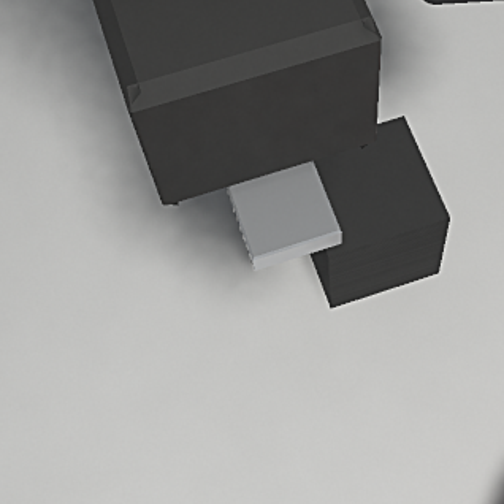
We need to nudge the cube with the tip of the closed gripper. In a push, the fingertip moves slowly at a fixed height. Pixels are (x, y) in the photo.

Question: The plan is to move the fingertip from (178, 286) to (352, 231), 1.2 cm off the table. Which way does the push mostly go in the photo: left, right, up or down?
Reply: right

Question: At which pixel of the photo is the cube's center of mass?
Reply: (366, 214)

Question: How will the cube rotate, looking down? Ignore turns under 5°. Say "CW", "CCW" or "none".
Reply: none
